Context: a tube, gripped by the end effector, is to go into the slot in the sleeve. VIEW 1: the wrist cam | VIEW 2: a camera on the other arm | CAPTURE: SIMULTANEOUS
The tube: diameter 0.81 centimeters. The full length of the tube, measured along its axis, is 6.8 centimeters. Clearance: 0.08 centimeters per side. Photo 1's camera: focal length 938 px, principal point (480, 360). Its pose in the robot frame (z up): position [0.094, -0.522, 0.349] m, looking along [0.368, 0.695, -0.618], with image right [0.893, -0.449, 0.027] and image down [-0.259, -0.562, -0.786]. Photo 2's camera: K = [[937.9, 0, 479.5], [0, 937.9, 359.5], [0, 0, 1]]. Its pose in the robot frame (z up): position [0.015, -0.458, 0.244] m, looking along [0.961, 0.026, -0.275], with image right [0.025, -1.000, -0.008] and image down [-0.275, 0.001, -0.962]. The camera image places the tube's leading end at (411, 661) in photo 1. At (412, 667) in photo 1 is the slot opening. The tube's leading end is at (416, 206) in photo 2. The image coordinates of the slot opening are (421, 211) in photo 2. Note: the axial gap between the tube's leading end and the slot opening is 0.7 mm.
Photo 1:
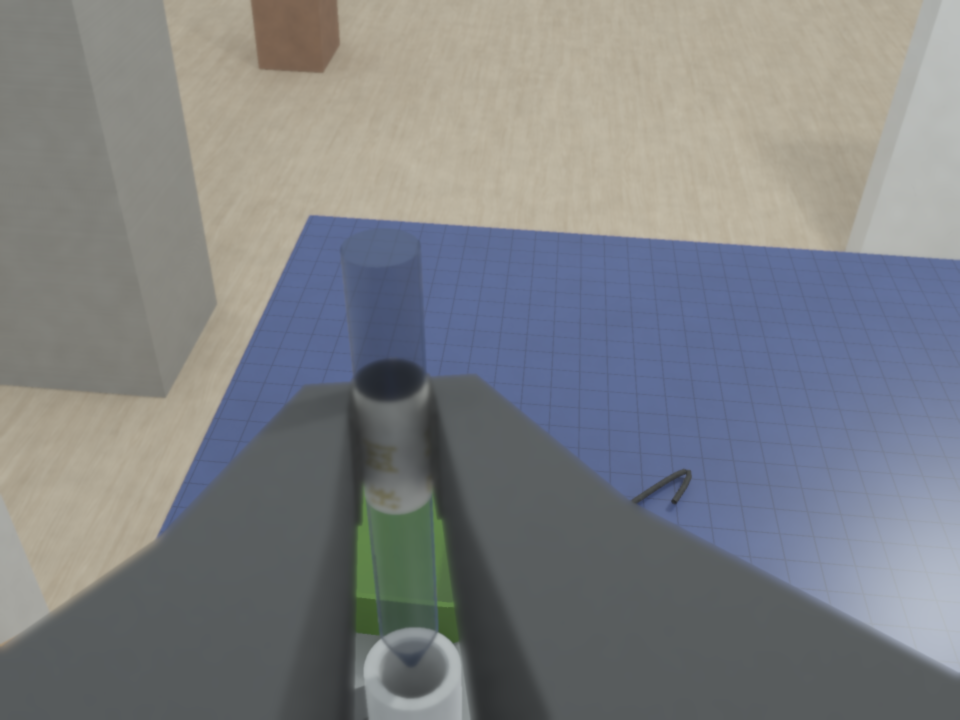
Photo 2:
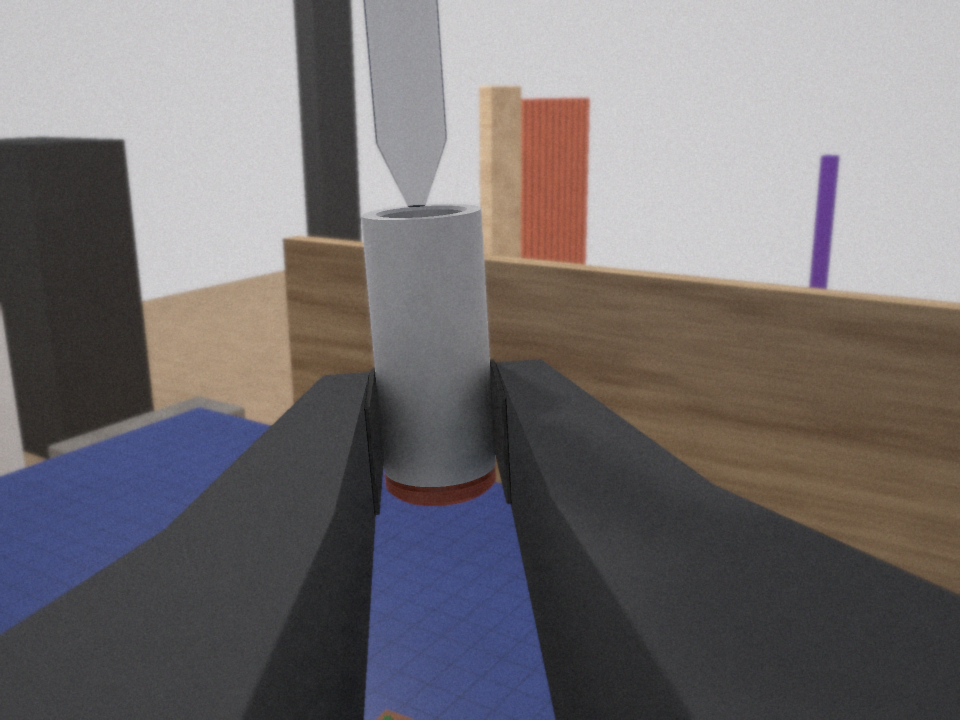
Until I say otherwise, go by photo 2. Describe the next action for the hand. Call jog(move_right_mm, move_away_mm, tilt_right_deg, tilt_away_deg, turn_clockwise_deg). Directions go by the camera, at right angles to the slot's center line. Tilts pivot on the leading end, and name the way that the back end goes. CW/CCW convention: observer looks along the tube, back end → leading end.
jog(0.5, -0.1, 0, 0, 0)
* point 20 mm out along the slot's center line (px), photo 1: (406, 573)
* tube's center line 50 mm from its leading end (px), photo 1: (390, 385)
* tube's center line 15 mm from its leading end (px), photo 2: (406, 70)
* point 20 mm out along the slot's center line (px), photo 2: (407, 28)
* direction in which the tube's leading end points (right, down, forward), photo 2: [0.06, 0.96, 0.28]
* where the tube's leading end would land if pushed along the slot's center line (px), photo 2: (417, 211)
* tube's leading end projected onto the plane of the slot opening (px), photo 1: (411, 664)
